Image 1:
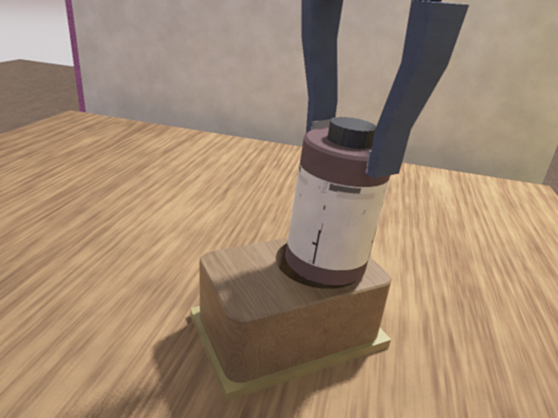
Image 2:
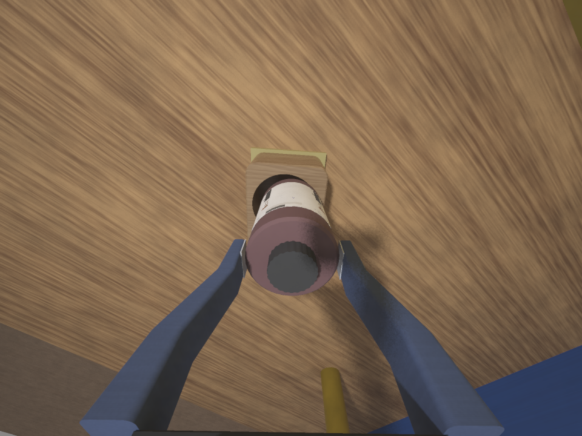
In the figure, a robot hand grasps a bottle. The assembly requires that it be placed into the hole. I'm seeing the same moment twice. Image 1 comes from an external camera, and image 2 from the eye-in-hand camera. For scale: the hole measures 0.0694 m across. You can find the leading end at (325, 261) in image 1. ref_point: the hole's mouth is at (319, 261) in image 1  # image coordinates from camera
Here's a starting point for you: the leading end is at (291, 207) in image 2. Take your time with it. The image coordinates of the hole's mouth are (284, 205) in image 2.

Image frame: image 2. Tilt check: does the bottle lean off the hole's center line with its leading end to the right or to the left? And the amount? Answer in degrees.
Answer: left, 0.7 deg
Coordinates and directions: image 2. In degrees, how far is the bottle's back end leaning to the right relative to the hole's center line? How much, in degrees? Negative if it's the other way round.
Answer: 0.7
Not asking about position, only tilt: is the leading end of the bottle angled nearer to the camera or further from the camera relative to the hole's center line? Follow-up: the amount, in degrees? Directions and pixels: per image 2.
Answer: further, 2.4 deg
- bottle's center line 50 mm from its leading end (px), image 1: (337, 204)
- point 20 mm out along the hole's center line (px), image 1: (322, 239)
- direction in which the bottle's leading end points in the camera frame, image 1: [-0.12, 0.88, 0.45]
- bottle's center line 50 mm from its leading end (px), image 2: (291, 228)
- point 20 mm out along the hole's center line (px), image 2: (283, 213)
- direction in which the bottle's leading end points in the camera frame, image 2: [-0.01, -0.41, 0.91]
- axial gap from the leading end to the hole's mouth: 4 mm
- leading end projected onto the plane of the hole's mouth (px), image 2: (291, 205)
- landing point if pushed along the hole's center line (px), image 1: (324, 266)
